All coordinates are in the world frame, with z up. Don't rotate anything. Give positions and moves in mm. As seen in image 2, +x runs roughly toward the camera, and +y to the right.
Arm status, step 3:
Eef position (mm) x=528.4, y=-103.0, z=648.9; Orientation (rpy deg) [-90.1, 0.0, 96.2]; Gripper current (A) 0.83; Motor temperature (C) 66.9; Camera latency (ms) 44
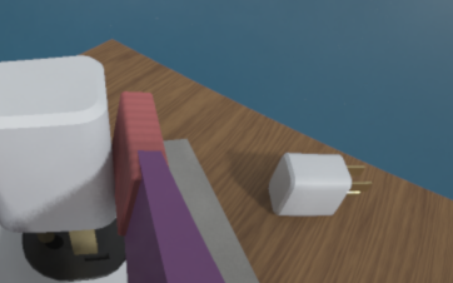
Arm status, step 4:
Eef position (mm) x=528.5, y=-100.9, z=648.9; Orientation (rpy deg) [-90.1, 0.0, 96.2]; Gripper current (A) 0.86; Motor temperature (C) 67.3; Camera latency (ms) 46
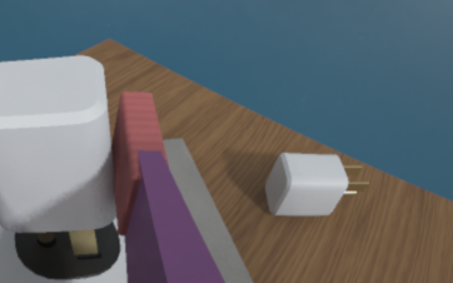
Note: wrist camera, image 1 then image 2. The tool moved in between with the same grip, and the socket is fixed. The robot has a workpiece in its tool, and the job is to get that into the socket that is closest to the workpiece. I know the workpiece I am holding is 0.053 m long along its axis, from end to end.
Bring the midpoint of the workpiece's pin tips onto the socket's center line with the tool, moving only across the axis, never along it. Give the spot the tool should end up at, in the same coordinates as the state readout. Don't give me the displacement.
x=528.5, y=-100.8, z=648.9
